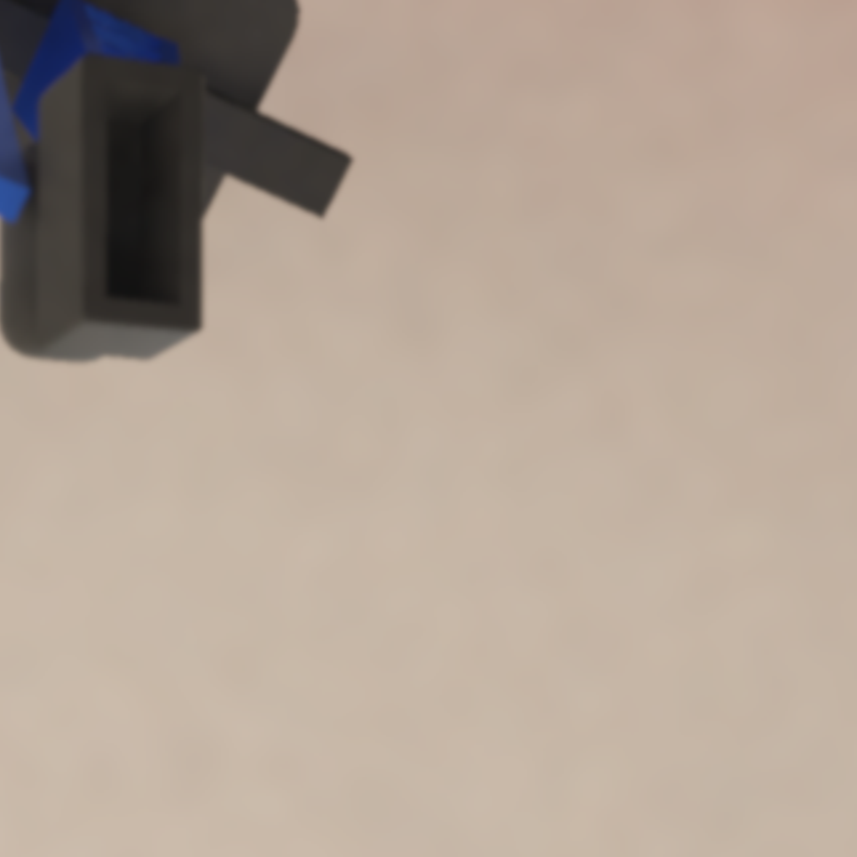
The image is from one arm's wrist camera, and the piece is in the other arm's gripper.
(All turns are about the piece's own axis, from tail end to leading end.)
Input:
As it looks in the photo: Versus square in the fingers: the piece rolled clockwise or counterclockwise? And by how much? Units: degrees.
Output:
counterclockwise, 17.3°
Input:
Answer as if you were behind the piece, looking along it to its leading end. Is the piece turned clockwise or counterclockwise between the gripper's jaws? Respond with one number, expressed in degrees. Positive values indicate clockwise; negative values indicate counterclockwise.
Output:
17.3
